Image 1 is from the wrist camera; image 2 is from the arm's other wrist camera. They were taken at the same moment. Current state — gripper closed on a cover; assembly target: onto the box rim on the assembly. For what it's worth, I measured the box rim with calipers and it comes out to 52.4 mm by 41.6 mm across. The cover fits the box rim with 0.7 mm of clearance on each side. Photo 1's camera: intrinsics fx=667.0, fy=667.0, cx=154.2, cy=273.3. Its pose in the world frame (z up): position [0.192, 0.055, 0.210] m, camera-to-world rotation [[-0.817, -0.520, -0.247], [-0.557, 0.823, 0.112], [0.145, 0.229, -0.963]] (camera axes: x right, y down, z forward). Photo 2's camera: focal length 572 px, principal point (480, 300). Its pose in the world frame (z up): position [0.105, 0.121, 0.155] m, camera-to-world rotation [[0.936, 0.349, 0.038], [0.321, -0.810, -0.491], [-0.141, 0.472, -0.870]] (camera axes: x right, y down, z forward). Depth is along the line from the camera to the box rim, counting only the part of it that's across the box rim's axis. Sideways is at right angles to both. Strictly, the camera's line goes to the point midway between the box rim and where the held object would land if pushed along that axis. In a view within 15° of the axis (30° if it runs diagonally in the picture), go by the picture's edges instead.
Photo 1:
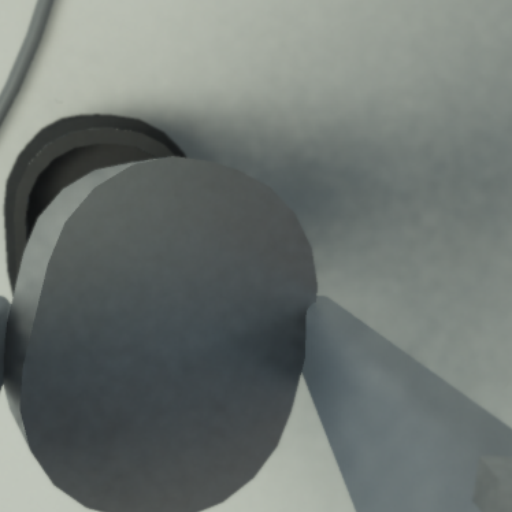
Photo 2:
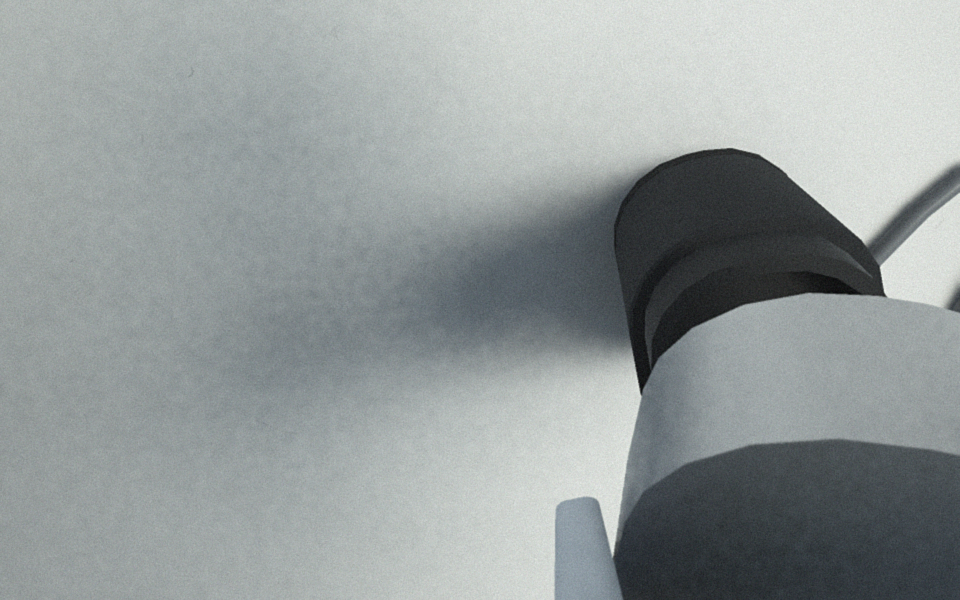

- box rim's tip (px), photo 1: (108, 246)
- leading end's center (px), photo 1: (136, 320)
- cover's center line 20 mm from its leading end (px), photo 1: (176, 341)
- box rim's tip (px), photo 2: (770, 382)
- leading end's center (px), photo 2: (809, 464)
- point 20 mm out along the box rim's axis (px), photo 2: (807, 457)
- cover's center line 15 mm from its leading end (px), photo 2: (825, 565)
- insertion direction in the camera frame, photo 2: [0.14, -0.47, 0.87]
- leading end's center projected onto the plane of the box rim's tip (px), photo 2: (751, 346)
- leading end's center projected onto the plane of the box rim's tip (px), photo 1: (121, 282)

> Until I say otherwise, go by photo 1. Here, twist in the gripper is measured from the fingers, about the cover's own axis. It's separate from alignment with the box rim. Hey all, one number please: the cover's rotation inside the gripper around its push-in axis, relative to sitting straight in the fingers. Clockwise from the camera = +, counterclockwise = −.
15°

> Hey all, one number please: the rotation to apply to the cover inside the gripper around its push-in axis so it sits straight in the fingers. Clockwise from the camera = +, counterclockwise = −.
-15°

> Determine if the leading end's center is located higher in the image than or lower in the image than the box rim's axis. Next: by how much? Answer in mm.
lower, 8.5 mm

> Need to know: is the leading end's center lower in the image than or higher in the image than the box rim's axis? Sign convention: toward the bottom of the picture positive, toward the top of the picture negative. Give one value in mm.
8.5

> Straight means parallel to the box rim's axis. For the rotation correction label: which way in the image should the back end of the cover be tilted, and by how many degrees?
Left, 12°

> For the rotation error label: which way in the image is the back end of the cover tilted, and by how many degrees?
Right, 12°

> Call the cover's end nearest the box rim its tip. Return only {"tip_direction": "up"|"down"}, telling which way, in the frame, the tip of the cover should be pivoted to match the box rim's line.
{"tip_direction": "up"}

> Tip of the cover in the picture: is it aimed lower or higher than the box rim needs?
lower

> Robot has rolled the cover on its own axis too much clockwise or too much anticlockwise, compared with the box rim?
clockwise

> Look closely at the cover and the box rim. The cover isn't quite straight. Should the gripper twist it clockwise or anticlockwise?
anticlockwise

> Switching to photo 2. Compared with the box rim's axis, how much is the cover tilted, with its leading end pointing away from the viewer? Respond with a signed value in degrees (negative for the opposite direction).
-3

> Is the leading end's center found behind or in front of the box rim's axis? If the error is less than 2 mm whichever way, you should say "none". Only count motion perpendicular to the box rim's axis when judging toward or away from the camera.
in front

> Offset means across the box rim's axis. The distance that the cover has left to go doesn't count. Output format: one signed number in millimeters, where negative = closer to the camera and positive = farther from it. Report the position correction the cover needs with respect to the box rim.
9.0
